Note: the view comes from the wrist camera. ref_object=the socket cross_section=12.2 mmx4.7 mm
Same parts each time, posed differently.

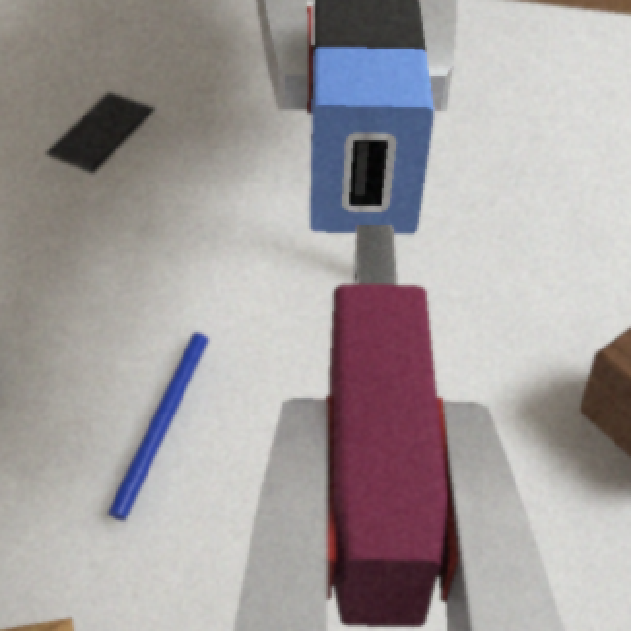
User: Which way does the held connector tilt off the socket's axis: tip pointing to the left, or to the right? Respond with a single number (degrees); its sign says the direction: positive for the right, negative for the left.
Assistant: 0.0

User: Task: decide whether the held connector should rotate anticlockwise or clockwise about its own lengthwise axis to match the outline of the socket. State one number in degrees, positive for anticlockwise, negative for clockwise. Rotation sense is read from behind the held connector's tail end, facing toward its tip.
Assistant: 0.0

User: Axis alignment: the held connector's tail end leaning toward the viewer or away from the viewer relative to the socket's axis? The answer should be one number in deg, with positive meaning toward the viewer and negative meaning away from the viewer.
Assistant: 0.2

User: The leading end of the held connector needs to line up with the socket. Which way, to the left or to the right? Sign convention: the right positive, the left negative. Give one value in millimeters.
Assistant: 0

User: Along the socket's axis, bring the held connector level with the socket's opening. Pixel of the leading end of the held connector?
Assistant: (368, 173)

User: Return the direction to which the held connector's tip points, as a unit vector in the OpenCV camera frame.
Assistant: [0.02, -0.71, 0.70]

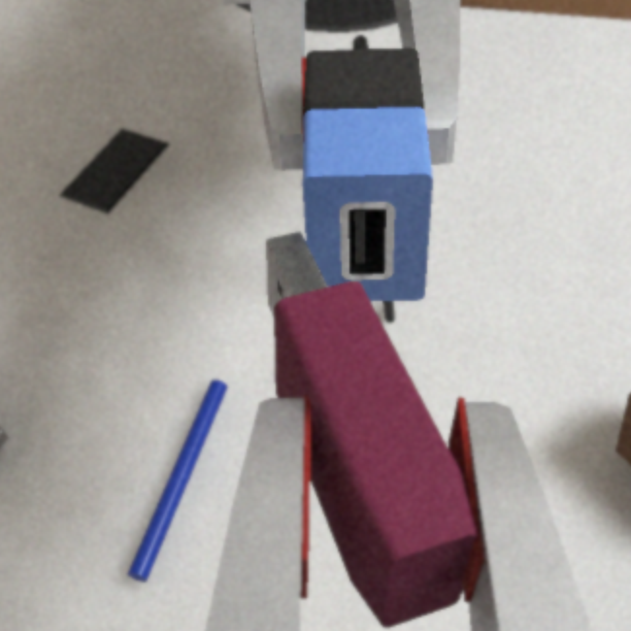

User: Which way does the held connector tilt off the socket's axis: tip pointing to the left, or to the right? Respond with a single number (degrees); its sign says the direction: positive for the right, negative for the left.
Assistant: -20.1

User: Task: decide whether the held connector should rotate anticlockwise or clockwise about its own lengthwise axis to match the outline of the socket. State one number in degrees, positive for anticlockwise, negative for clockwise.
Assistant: 3.3

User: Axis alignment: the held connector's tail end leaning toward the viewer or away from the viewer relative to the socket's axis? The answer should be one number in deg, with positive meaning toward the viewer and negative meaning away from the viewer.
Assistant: 0.9

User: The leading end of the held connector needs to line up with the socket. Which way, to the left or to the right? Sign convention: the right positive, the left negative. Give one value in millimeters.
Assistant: 11

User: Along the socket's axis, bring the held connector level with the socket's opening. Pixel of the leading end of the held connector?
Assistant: (284, 239)

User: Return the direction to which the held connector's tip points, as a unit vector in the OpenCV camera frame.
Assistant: [-0.33, -0.66, 0.67]

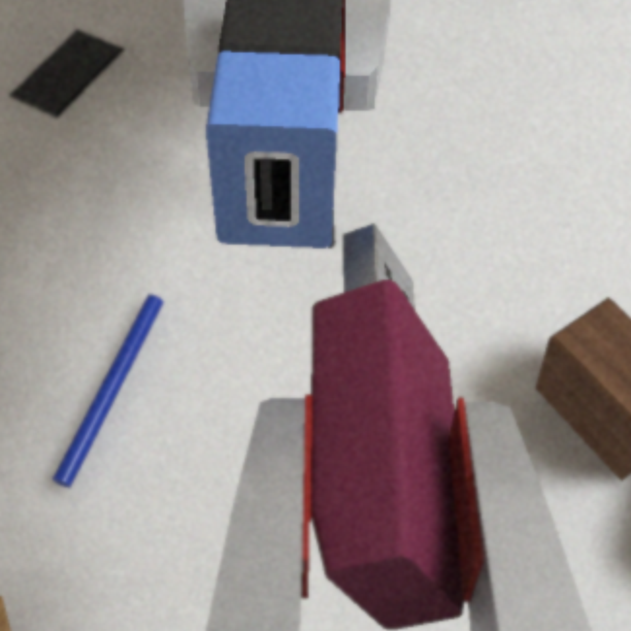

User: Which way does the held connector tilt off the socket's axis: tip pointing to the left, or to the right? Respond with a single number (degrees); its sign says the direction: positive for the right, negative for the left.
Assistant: -1.8

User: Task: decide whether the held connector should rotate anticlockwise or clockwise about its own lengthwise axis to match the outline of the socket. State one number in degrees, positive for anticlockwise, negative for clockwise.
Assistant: -28.6

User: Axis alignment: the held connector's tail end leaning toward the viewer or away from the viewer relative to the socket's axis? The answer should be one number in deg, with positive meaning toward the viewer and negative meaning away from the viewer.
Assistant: 6.1

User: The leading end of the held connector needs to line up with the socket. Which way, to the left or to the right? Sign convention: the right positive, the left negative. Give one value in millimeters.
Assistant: -14

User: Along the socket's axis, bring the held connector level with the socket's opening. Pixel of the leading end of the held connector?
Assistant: (378, 210)

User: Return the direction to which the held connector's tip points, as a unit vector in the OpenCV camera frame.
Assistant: [0.02, -0.72, 0.70]

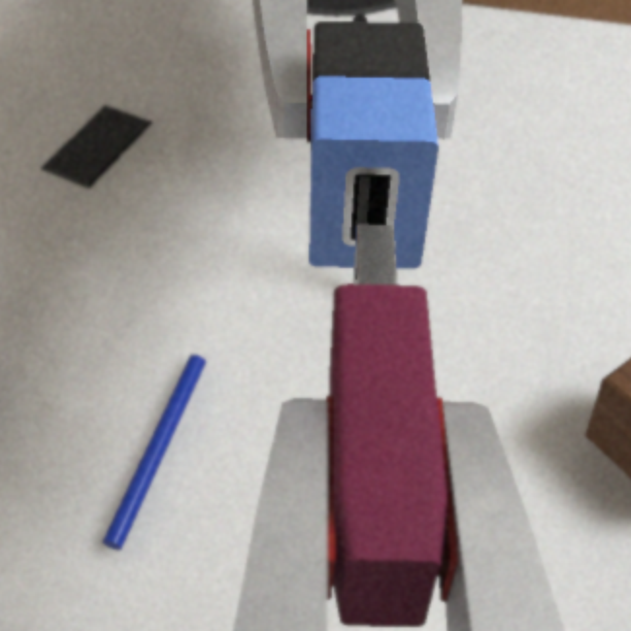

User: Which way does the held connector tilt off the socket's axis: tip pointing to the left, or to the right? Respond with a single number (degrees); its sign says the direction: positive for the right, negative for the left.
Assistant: 0.0

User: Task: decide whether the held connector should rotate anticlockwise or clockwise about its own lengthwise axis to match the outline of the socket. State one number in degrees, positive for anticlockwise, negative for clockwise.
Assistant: 0.0

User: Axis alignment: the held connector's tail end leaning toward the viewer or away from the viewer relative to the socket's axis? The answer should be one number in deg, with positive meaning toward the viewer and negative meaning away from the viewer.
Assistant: 0.0

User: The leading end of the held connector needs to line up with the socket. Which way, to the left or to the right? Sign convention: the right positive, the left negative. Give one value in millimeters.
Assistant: 0

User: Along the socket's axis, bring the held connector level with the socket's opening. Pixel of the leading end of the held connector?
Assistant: (369, 208)

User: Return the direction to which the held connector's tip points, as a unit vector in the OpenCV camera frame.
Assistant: [0.02, -0.72, 0.70]

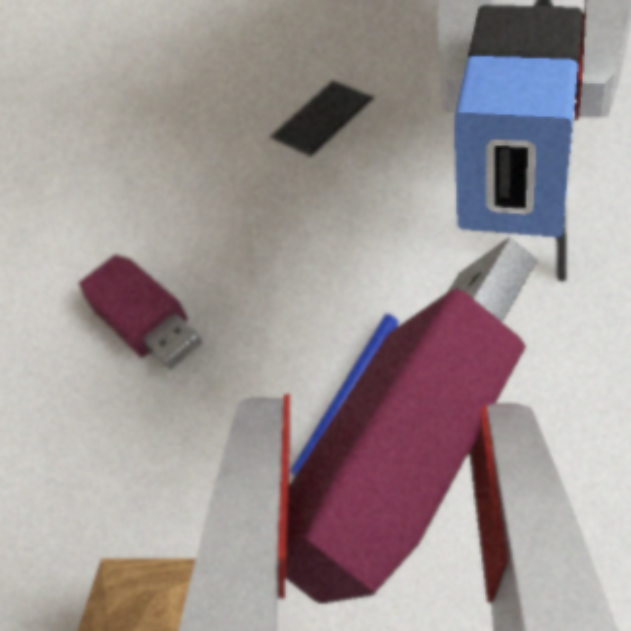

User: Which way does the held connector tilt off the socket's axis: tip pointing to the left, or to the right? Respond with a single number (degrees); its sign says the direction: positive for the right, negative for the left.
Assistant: 17.4

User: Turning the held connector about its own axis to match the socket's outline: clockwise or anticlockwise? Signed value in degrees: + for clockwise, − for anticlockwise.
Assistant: -34.5

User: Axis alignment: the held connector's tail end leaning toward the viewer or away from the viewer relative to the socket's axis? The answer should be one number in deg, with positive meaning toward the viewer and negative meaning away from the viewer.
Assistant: -2.4

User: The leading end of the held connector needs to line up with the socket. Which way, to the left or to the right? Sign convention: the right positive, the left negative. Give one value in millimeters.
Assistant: 0

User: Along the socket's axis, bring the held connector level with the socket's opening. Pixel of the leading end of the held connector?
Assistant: (517, 135)

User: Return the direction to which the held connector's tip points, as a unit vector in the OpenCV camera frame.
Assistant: [0.52, -0.67, 0.53]
